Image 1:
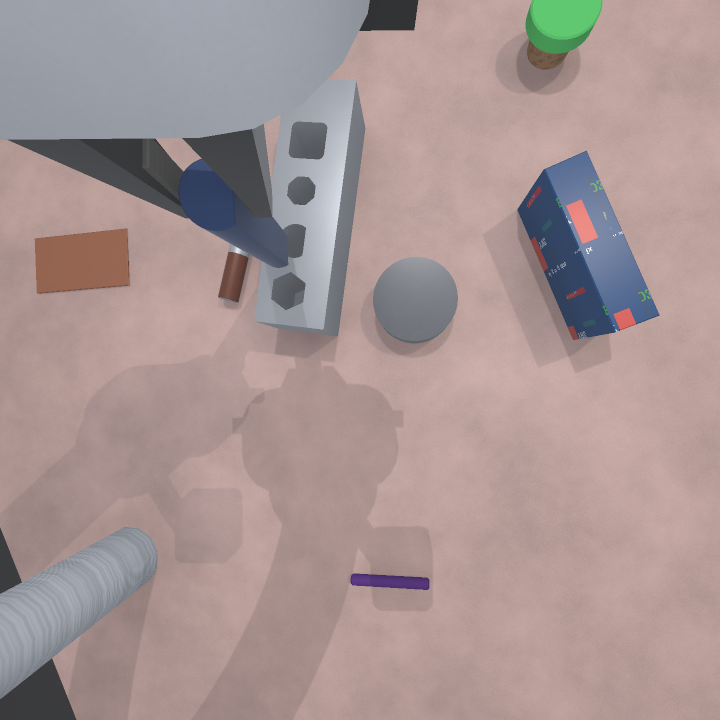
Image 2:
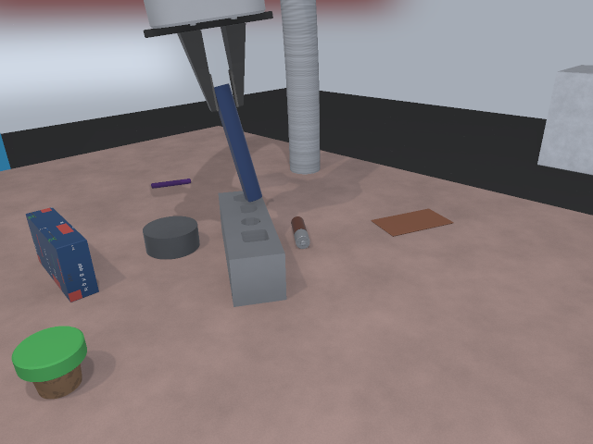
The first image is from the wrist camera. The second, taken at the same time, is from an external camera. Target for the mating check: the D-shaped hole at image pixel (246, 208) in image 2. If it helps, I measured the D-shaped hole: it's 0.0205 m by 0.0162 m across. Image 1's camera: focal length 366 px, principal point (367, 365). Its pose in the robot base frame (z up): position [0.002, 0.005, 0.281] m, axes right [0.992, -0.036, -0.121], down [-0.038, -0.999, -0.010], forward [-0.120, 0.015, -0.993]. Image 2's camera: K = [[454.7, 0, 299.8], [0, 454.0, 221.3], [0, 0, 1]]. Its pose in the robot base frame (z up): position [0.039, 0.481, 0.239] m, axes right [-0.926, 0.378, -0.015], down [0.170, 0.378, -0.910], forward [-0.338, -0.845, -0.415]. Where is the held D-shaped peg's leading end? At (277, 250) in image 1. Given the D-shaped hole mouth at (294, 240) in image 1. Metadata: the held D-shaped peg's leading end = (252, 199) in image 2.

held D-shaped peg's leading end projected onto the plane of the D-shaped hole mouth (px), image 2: (253, 204)
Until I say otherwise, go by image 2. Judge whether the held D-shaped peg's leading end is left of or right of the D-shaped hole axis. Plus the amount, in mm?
6 mm right
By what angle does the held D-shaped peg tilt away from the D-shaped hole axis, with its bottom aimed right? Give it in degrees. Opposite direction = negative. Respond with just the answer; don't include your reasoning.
13
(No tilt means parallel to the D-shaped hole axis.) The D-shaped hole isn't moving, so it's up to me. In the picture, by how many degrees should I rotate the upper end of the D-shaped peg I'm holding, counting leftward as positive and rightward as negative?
-13°
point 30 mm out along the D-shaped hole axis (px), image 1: (276, 220)
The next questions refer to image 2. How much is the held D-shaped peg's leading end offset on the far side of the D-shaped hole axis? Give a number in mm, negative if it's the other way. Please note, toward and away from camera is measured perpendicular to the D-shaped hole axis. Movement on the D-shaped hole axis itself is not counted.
9
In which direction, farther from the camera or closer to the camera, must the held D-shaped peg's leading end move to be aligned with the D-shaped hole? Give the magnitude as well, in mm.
9 mm closer
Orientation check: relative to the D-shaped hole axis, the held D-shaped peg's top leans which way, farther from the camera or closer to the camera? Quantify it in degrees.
7° farther
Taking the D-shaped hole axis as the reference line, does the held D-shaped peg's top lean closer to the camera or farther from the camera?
farther
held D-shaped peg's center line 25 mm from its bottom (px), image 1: (269, 243)
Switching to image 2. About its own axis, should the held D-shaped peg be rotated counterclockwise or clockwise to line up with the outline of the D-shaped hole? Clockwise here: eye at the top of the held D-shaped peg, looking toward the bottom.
clockwise
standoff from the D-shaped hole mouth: 6 mm
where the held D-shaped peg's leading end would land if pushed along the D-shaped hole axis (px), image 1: (281, 253)
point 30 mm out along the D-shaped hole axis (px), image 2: (244, 179)
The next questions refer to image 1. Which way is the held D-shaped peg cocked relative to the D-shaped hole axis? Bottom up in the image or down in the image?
up
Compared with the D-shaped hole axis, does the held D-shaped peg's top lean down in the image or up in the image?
down
